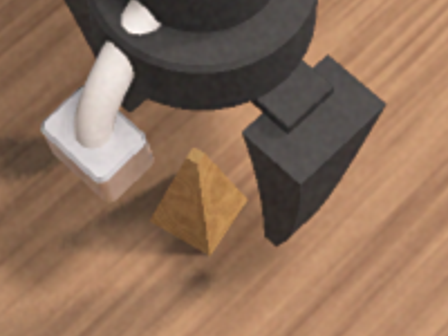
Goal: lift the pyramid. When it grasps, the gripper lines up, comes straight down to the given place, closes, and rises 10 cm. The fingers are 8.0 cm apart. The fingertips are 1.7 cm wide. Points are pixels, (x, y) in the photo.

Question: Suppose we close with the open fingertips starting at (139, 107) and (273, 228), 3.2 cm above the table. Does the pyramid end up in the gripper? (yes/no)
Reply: yes
